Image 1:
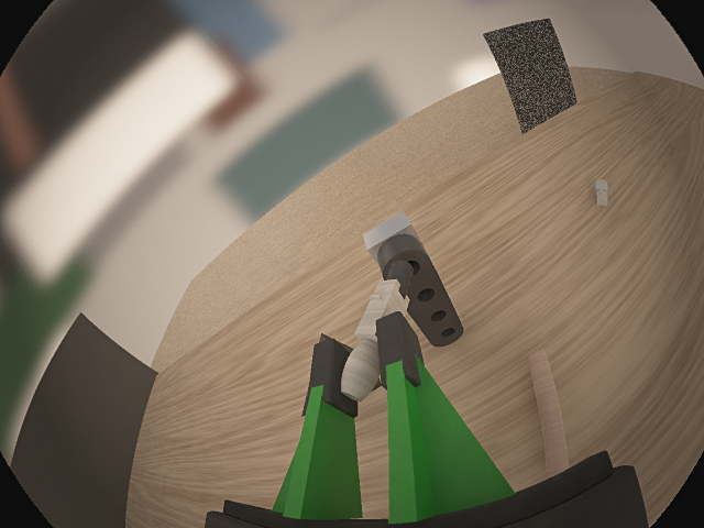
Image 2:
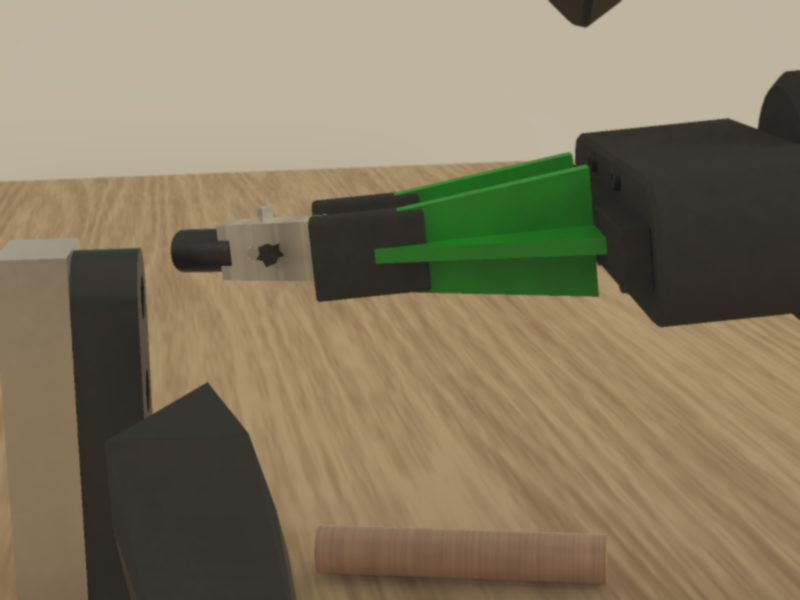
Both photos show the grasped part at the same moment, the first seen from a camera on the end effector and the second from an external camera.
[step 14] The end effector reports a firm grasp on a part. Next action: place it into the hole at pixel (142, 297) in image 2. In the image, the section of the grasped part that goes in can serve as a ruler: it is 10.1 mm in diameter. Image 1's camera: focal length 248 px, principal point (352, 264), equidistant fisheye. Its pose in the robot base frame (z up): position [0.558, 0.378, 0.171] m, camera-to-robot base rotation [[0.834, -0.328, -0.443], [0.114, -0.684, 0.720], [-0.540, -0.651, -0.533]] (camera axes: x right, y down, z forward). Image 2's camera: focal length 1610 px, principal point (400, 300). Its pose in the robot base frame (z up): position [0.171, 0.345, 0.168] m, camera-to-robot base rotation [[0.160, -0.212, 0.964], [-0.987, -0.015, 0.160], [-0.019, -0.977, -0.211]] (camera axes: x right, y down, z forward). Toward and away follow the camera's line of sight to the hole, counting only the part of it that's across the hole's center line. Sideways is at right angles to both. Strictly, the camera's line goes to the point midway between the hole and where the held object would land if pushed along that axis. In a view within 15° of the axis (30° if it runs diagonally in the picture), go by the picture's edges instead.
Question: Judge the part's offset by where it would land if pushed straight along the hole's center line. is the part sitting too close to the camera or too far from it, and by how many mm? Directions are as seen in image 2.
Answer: too close to the camera, 4 mm
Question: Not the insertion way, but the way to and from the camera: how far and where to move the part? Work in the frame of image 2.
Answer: 4 mm farther from the camera
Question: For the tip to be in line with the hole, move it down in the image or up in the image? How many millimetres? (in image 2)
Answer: down, 11 mm
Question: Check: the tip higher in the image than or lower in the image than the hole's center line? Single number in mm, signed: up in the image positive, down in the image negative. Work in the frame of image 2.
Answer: 11
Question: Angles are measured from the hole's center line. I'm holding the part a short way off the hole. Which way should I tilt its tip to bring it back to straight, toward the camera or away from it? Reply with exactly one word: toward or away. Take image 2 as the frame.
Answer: toward
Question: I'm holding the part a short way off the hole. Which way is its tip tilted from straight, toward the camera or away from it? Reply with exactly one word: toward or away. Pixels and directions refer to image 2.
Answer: away
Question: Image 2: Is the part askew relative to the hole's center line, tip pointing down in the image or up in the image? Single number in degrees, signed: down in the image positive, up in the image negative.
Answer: -1
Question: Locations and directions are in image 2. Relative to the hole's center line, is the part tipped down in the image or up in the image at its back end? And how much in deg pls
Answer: down, 1°
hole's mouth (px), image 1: (410, 269)
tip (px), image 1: (402, 268)
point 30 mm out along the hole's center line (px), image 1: (429, 313)
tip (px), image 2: (182, 251)
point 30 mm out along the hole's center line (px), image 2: (270, 292)
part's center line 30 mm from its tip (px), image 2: (293, 248)
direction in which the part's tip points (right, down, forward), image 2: [-0.90, 0.01, 0.44]
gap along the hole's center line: 10 mm
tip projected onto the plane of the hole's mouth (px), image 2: (139, 252)
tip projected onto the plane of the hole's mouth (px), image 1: (397, 255)
